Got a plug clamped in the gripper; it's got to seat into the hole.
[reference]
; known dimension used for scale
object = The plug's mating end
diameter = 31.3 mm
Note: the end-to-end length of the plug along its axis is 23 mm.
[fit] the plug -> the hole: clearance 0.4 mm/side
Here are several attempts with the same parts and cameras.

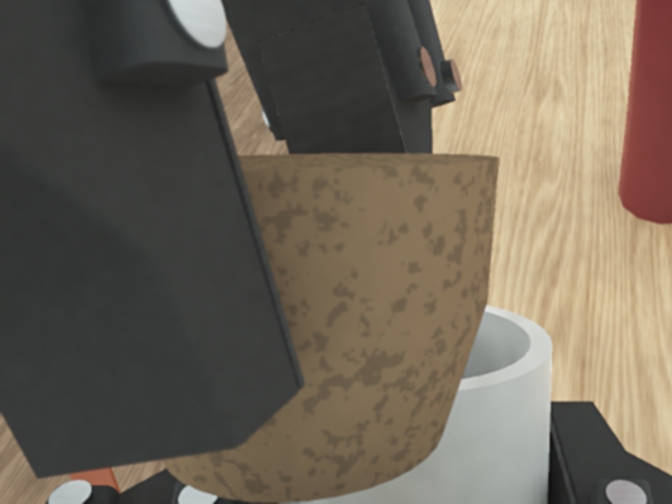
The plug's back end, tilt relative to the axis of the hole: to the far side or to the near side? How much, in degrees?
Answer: 2° to the far side

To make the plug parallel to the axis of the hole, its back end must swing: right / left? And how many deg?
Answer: 1° right

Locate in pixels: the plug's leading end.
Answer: (307, 426)

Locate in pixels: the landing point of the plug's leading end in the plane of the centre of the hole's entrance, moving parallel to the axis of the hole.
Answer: (307, 460)

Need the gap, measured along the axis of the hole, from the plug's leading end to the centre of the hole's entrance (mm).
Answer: 3.1

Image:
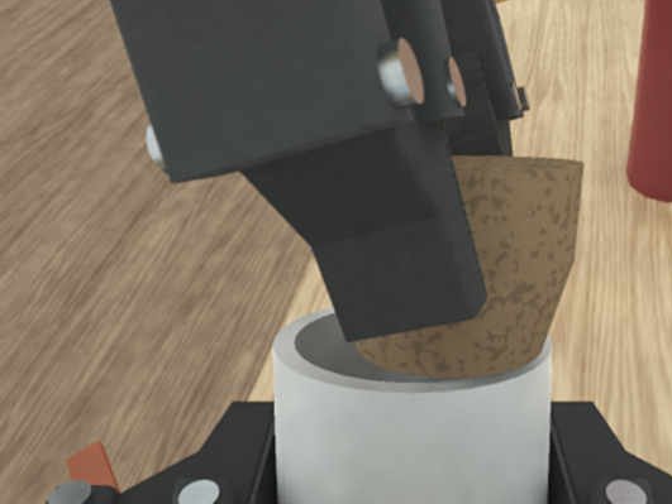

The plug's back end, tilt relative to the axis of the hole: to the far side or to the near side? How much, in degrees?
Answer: 0°

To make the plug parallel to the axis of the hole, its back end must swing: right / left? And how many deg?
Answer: 1° right

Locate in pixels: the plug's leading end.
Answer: (449, 342)

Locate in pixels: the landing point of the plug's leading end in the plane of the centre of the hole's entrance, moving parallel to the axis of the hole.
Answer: (449, 348)

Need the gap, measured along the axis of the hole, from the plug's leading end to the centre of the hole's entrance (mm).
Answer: 0.8

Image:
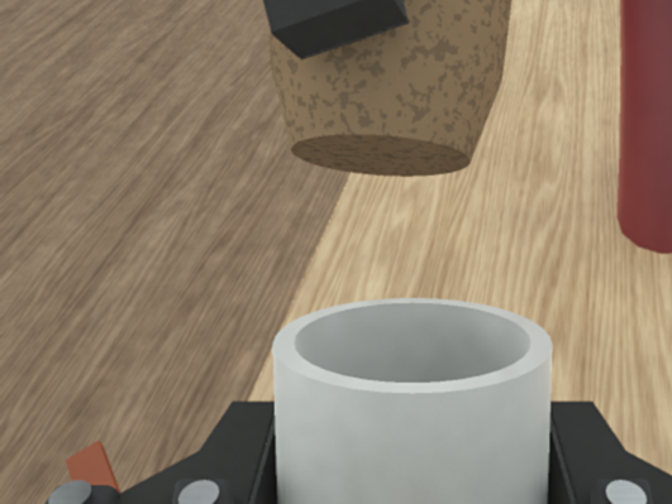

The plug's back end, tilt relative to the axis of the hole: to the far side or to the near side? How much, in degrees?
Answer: 17° to the far side

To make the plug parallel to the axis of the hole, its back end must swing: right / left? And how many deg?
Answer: 4° left

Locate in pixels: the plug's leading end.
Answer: (381, 158)

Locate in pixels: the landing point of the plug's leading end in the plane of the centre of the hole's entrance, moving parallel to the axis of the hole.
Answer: (382, 333)

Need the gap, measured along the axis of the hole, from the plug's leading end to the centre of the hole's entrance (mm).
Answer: 24.4

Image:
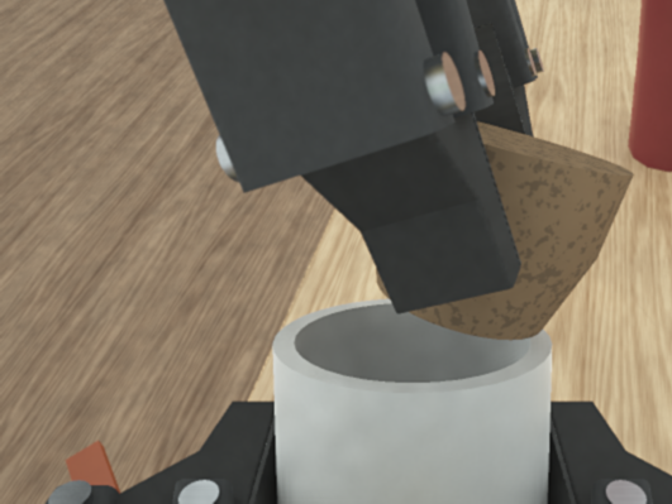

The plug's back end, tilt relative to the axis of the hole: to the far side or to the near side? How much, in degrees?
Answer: 4° to the near side

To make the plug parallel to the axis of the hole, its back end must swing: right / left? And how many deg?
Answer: 15° left

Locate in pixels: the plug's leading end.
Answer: (459, 299)

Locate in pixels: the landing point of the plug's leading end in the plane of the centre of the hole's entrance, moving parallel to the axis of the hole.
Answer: (459, 331)

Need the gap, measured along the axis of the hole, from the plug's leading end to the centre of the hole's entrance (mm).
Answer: 4.7

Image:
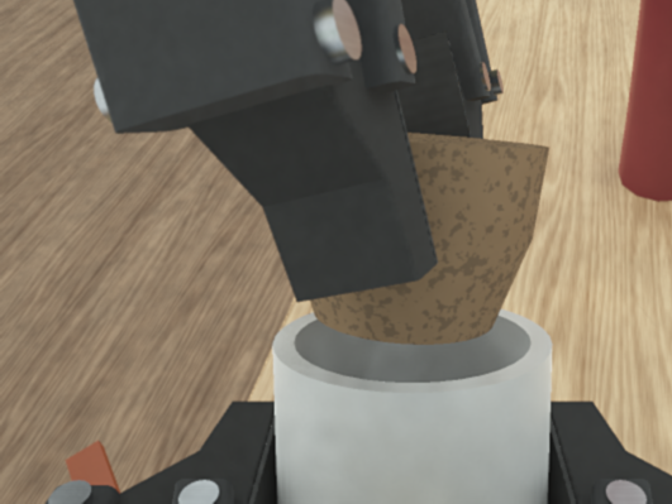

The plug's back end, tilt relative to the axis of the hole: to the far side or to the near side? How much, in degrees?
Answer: 0°

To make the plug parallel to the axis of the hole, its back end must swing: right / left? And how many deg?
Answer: 4° left

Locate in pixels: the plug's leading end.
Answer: (403, 312)

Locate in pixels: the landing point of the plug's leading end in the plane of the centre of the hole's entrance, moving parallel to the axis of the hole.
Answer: (404, 342)

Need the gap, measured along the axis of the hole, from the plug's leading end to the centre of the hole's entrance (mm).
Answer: 4.1

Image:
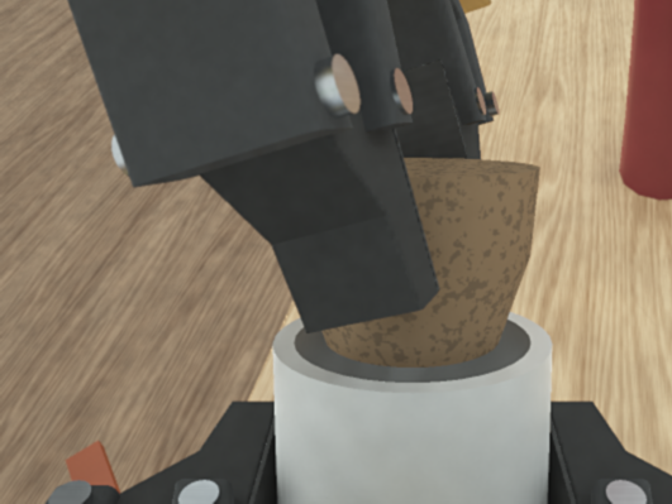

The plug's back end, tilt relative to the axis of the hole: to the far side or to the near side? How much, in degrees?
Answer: 0°

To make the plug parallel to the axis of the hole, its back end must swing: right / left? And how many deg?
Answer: 0°

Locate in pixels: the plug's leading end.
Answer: (412, 334)

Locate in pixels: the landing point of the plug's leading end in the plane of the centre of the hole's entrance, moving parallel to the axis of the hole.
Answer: (412, 335)

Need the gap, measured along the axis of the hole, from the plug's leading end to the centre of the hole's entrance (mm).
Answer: 0.1
